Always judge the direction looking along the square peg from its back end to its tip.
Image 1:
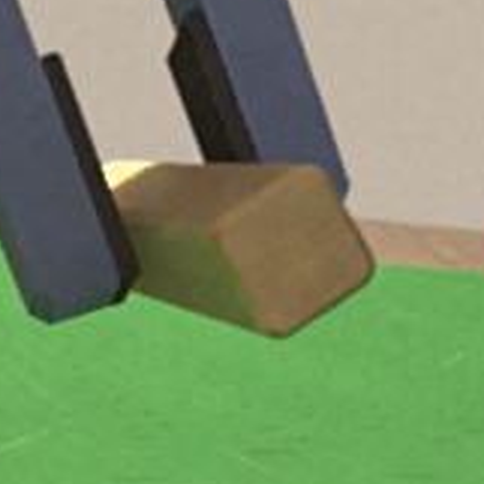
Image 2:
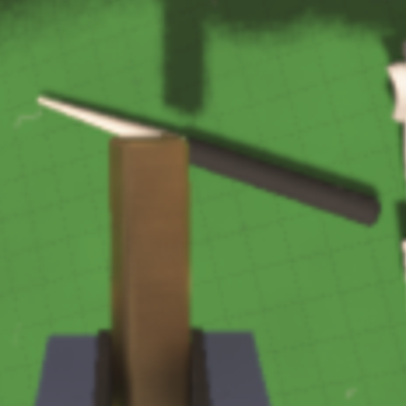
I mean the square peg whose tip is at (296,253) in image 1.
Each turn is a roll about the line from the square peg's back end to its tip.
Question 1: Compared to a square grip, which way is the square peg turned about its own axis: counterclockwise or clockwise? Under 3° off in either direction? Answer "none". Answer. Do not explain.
Clockwise
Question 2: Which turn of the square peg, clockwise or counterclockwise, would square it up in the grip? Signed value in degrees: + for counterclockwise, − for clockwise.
+15
